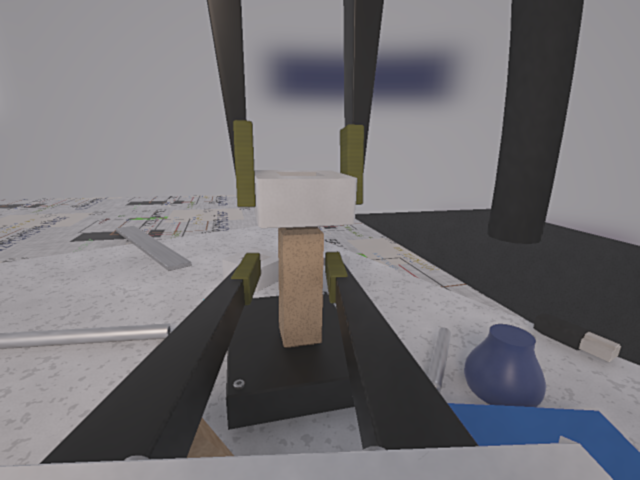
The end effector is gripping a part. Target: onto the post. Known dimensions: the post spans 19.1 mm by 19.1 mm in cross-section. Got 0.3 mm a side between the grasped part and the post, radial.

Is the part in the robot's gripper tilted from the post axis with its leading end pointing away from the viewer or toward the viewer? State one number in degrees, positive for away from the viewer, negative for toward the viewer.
0
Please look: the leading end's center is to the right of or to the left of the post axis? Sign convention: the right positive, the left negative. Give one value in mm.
-0.1
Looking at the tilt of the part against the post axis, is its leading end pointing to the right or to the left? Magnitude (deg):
0 degrees
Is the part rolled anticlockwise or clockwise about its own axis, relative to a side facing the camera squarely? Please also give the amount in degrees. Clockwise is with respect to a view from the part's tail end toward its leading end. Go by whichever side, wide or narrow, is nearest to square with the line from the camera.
anticlockwise, 11 degrees
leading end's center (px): (299,216)
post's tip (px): (300,225)
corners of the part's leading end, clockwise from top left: (253,208), (329,206), (355,224), (258,228)
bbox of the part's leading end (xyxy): [253, 206, 355, 228]
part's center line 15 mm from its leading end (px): (300,184)
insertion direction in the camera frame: [-0.02, 0.96, 0.29]
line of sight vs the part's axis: 78 degrees
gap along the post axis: 4.4 mm
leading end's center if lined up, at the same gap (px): (300,216)
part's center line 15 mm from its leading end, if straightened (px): (300,184)
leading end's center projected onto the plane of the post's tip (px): (299,225)
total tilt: 0 degrees
